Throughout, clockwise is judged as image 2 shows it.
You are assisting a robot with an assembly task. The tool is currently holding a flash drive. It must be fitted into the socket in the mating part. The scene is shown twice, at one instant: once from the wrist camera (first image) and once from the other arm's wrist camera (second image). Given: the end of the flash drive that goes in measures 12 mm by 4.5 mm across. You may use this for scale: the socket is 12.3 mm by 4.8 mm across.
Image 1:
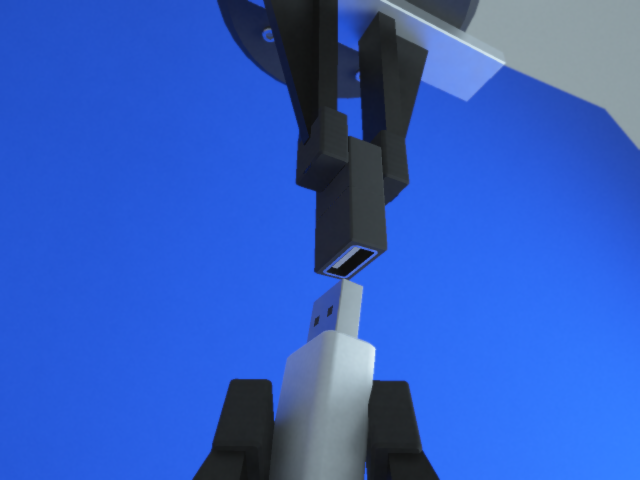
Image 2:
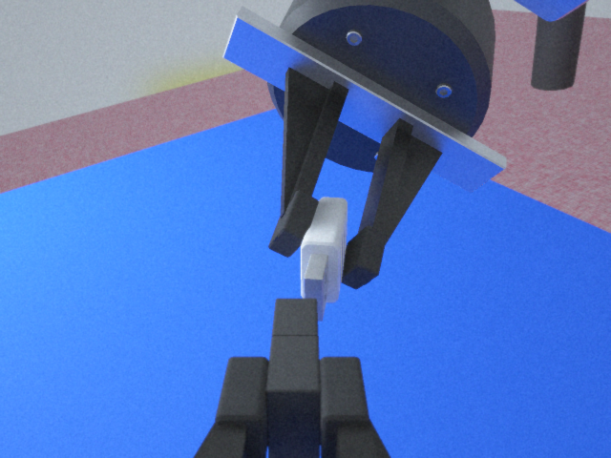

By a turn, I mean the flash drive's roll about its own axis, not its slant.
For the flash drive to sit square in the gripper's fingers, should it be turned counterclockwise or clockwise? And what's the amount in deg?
Clockwise, 29°

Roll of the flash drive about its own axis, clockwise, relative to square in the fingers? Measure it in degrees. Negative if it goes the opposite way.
-29

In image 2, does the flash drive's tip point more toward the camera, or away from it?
Toward
